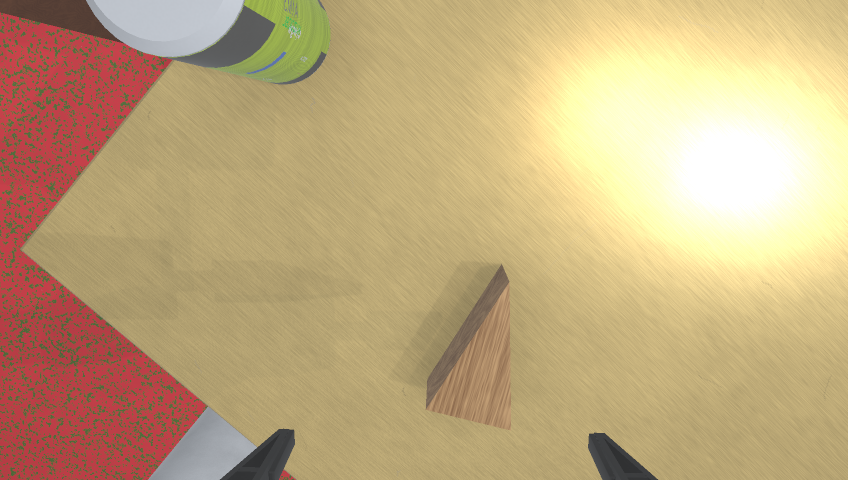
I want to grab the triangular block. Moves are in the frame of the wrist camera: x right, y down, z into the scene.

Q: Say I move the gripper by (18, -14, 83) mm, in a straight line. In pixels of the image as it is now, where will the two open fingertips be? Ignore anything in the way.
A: (372, 346) and (572, 347)

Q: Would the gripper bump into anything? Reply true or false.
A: false

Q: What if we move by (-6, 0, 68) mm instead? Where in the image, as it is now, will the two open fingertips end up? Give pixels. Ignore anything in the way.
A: (316, 382) and (528, 384)

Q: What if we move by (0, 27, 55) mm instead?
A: (325, 452) and (549, 455)

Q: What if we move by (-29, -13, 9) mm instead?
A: (217, 388) and (494, 391)
